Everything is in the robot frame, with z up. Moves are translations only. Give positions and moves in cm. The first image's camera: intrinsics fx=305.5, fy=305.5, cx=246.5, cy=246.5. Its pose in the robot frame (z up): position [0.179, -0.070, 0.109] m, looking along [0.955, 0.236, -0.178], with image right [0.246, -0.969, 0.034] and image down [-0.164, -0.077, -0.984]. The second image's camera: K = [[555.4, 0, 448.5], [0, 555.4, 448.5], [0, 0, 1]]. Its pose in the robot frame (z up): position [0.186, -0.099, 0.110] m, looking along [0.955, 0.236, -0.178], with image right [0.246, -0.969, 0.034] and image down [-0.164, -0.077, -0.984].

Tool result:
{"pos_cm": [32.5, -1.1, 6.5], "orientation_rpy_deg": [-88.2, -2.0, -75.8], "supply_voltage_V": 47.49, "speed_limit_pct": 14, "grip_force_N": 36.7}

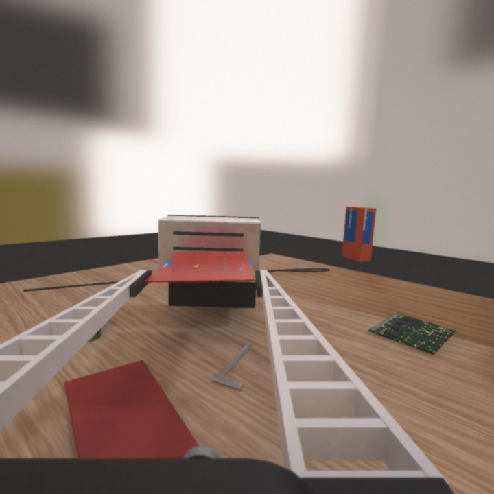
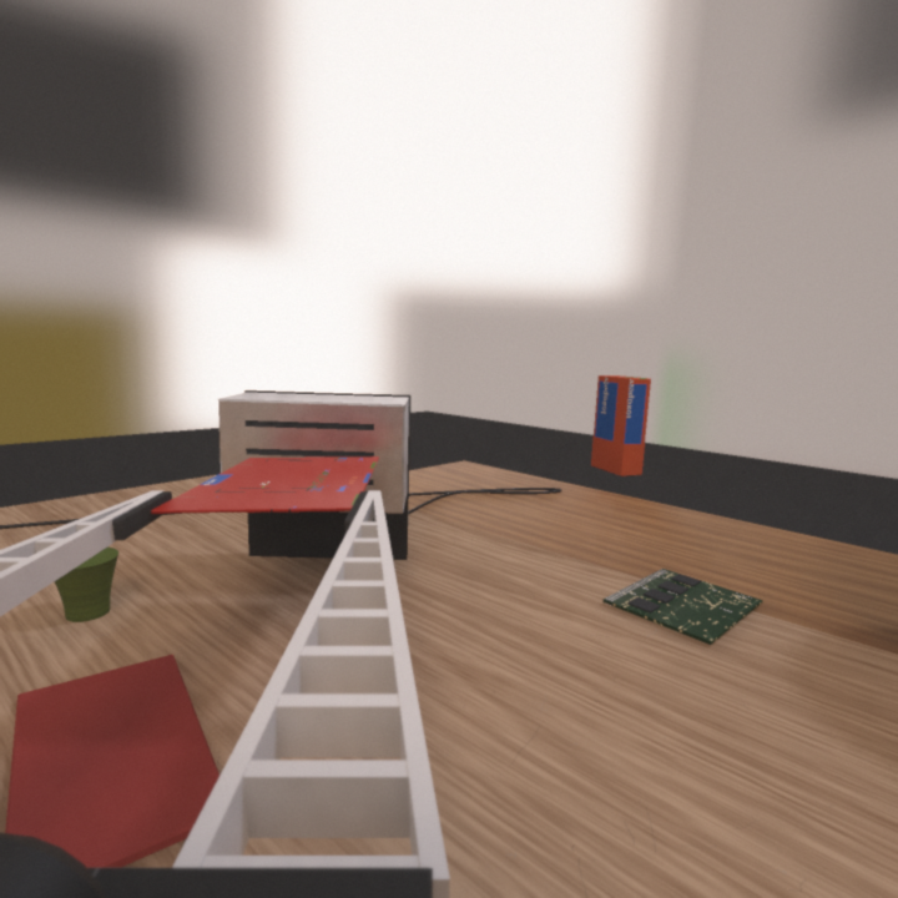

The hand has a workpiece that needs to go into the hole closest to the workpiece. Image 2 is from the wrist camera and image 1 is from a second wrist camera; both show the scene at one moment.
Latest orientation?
[-88.2, -2.0, -75.8]
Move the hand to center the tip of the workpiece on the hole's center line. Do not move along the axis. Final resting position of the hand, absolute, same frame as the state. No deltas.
[32.4, -0.7, 6.5]
